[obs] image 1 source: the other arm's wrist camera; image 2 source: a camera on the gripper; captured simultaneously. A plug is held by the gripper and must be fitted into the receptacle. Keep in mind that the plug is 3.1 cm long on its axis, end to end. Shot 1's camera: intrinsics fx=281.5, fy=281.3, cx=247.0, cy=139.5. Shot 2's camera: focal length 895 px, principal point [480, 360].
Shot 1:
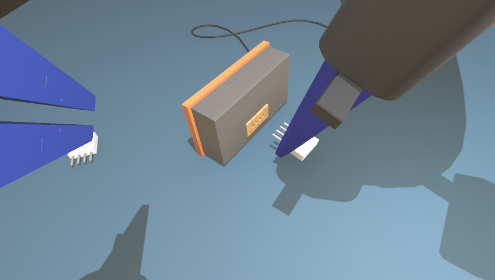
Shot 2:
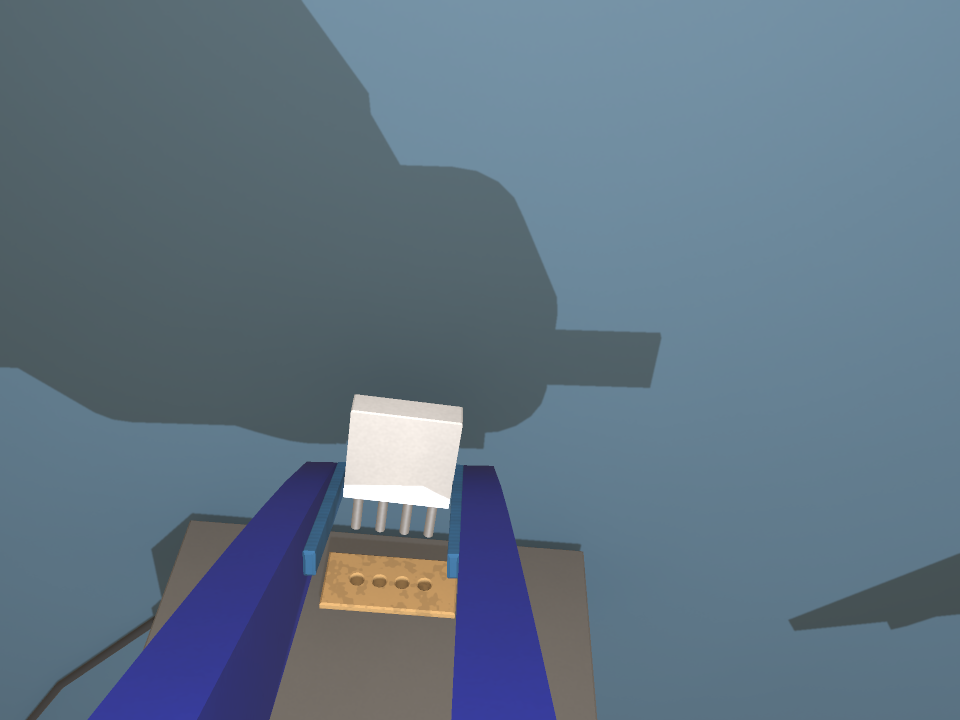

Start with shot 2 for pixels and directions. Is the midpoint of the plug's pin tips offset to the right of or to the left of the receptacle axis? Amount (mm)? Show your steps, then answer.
Tip at [392, 530], receptacle at [390, 581]
Gap along the axis ≈ 20.4 mm
Pushed straight in, it lands at [389, 590]
Its miss has a component of 1.0 px to the left
Scale that way ≈ 4.46 px/mm
Offset = 1.0 / 4.46 = 0.2 mm
Answer: 0.2 mm left
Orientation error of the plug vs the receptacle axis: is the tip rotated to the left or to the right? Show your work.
Tip at [392, 530]
30 mm back along its center line: [407, 412]
If it were straight, that would be at [396, 425]
The difference has a component of 10.3 px to the right
At about 5.25 px/mm, that's 10.3 / 5.25 = 2.0 mm
Its rear end leans asin(2.0 / 30) = 4° that way, so its tip points to the left
Answer: left
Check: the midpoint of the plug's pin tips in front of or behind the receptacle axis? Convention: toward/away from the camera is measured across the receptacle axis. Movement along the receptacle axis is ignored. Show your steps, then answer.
Shot 2: tip at [392, 530], receptacle at [390, 581]
Shot 1: tip at [278, 128], receptacle at [258, 120]
Let g be the gap along the axis, d the offset away from shot 2's camera, and s the offset to the right in shot 2
s ≈ -0.2 mm
In shot 2 it looks 10.5 mm out along the axis: 0.61 g + 0.8 d = 10.5
In shot 1 it looks 17.6 mm out along the axis: 0.9 g + 0.36 d - 0.24 s = 17.6
Solving: g = 20.5 mm, d = -2.5 mm
Answer: in front
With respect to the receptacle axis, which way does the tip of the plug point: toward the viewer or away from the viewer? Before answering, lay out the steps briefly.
If it were straight, the plug would be seen about 40° from end-on
It's seen about 48° from end-on
Its rear end leans 48 - 40 = 8° away from the viewer, so its tip points toward the viewer
Answer: toward
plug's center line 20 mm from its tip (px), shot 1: [298, 142]
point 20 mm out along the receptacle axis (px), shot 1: [278, 130]
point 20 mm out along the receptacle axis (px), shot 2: [393, 522]
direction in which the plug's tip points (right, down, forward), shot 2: [-0.15, 0.85, 0.50]
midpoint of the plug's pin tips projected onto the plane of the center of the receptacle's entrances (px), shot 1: [258, 118]
